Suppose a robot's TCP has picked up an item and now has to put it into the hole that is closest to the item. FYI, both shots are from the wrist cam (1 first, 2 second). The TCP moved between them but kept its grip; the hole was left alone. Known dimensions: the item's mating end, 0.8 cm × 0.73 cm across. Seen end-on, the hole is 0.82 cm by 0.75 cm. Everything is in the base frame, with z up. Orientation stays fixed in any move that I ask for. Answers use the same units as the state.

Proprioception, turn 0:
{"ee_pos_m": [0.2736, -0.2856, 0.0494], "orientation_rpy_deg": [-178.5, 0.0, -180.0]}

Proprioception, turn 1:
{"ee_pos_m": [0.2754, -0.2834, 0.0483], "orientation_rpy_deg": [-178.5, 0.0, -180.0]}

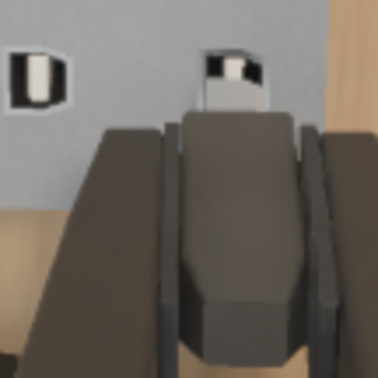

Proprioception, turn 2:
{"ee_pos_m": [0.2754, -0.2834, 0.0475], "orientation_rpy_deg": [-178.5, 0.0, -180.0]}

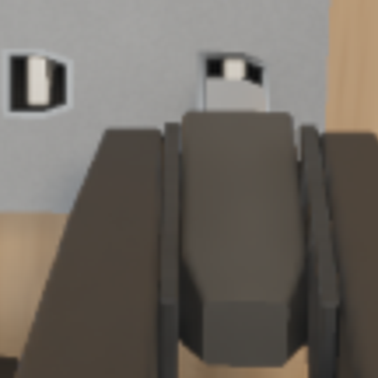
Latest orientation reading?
[-178.5, 0.0, -180.0]

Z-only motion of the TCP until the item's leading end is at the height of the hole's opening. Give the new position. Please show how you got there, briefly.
Now at [0.2754, -0.2834, 0.0475]
Move by [0.0000, 0.0000, -0.0052]
x: 0.2754 + 0.0000 = 0.2754
y: -0.2834 + 0.0000 = -0.2834
z: 0.0475 - 0.0052 = 0.0423
Answer: [0.2754, -0.2834, 0.0423]
